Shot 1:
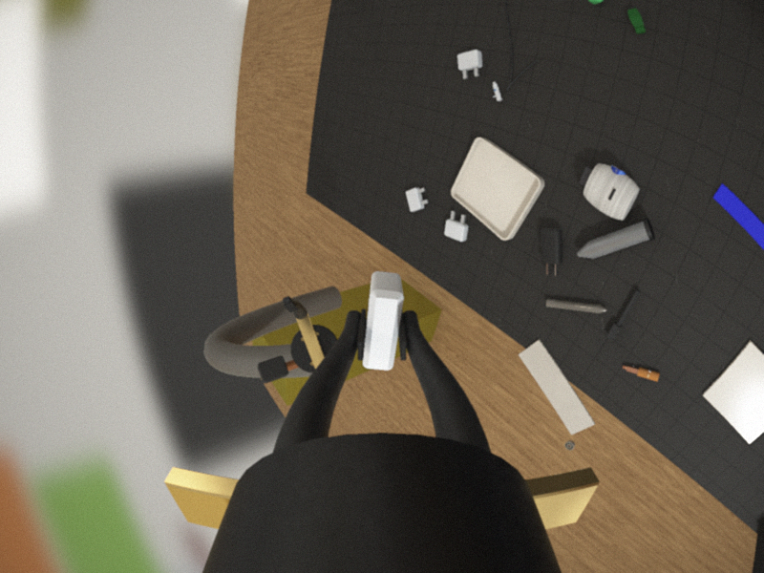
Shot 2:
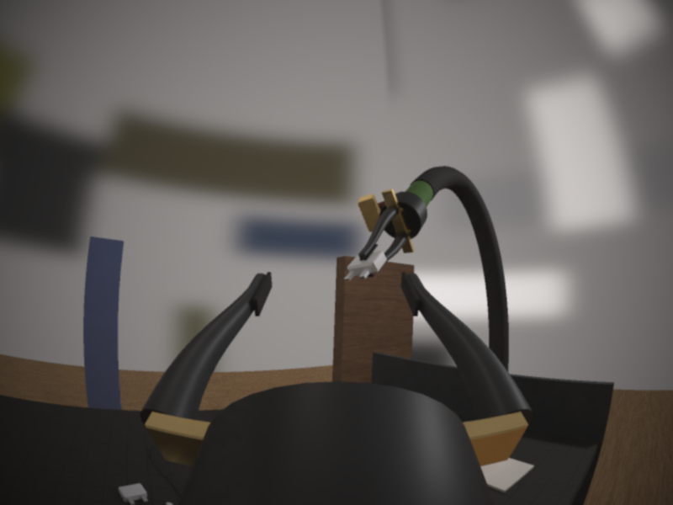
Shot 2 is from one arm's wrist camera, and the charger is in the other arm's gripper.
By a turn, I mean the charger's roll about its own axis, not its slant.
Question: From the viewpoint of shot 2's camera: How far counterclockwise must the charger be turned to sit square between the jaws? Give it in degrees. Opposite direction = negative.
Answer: -7
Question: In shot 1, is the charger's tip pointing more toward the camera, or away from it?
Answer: away
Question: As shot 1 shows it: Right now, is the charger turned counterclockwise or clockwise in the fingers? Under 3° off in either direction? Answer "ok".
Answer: clockwise
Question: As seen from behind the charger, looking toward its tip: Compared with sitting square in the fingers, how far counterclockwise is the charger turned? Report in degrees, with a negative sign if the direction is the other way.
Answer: -7
